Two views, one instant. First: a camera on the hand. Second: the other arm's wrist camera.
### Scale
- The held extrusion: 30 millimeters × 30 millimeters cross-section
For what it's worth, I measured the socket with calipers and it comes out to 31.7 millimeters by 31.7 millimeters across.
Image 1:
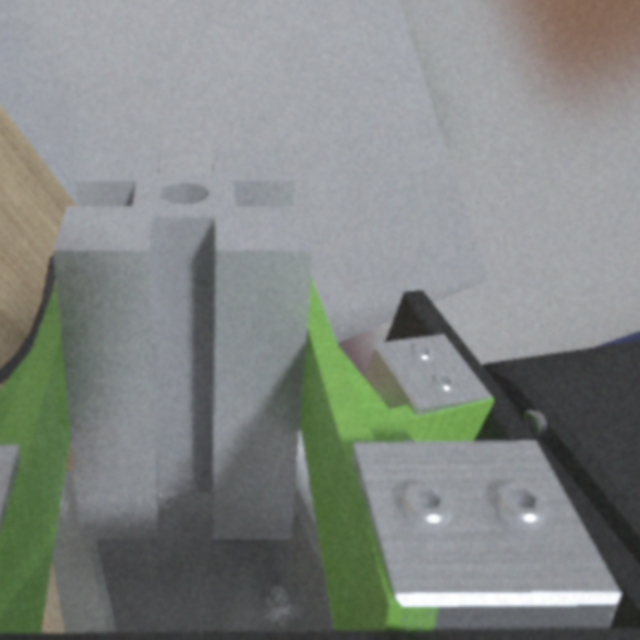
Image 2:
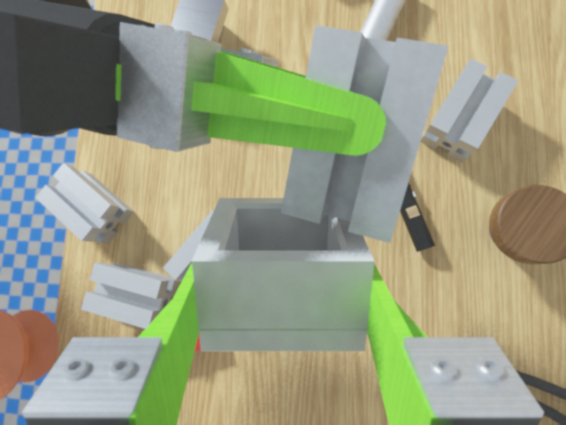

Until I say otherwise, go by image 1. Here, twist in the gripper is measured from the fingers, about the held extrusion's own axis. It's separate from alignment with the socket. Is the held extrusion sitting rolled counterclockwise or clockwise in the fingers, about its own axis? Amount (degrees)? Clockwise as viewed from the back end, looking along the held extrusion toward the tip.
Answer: 1 deg clockwise
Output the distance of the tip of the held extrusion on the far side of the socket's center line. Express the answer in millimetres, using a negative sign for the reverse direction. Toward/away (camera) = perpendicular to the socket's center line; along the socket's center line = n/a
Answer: 16.1
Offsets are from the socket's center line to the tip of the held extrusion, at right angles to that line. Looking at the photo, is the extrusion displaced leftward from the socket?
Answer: Yes
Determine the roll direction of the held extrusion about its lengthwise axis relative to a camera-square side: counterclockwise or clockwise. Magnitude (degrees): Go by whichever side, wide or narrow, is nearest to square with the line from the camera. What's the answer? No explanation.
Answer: 1 deg clockwise
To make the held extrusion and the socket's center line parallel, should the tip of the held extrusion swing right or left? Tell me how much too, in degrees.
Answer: 7 deg left
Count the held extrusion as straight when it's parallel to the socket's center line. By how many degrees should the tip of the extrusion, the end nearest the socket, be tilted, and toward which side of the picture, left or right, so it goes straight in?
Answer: 7° to the left
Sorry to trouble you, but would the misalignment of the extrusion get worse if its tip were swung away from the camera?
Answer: No
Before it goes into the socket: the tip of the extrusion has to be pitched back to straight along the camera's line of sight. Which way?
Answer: Away from the lens
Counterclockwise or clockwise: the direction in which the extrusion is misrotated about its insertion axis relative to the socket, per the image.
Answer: clockwise
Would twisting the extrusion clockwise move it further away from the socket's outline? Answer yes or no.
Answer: Yes
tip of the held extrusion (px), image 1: [186, 460]
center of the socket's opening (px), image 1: [220, 579]
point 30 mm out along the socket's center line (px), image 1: [247, 448]
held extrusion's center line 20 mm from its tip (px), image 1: [185, 359]
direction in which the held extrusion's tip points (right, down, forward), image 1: [0.01, 0.90, 0.45]
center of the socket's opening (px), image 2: [282, 223]
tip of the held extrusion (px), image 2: [342, 212]
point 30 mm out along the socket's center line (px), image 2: [282, 123]
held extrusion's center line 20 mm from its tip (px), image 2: [358, 146]
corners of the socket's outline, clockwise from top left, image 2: [236, 204], [329, 204], [342, 248], [223, 248]
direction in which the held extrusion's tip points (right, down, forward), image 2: [-0.17, 0.93, 0.34]
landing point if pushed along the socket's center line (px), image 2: [341, 223]
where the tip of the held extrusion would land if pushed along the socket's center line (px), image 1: [184, 475]
